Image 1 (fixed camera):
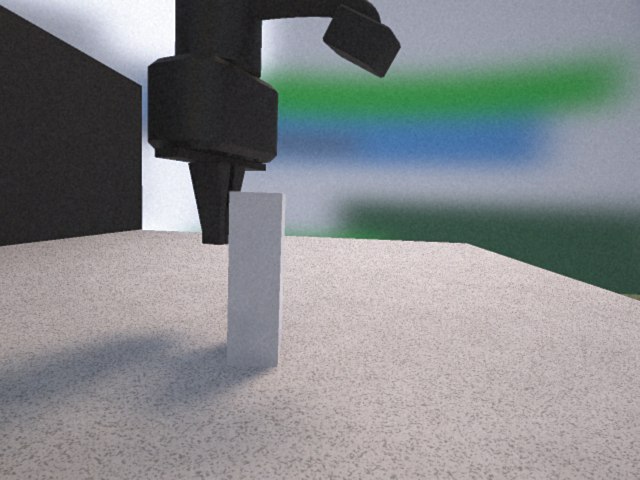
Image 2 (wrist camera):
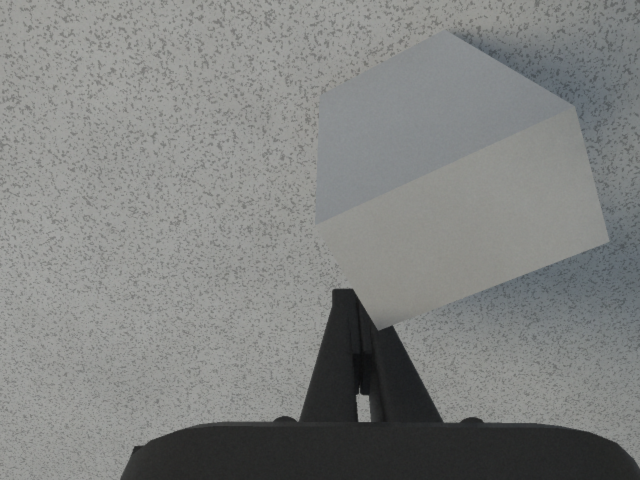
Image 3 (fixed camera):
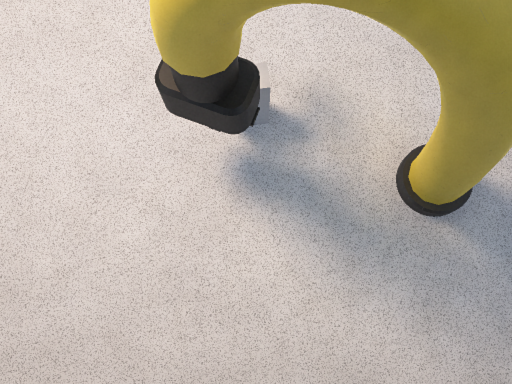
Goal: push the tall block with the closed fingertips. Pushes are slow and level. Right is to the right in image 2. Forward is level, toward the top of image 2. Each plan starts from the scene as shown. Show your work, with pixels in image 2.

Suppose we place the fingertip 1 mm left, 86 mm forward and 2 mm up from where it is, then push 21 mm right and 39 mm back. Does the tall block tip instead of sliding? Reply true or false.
Center of mass: (418, 145)
Path: (367, 11) to (437, 175)
The push is 69 mm up, and the edge of the base is 15 mm past the center of mass.
Tipping takes table friction over about 0.2, and most tables have more.
Answer: true

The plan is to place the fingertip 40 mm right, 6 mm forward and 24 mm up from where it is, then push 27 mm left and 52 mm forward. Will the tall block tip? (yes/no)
Center of mass: (418, 145)
Path: (510, 350) to (432, 169)
The push is 91 mm up, and the edge of the base is 15 mm past the center of mass.
Tipping takes table friction over about 0.2, and most tables have more.
Answer: yes

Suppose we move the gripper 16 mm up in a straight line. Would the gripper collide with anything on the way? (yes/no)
Path of the gripper's tip: (355, 309) to (358, 342)
Height above the table: 67 mm to 83 mm
Nothing is in the way.
Answer: no

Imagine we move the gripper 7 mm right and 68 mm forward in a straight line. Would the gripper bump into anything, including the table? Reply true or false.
Path of the gripper's tip: (355, 309) to (395, 90)
Height above the table: 67 mm to 67 mm
After 13 mm, a finger hits the tall block at (390, 326).
Answer: true
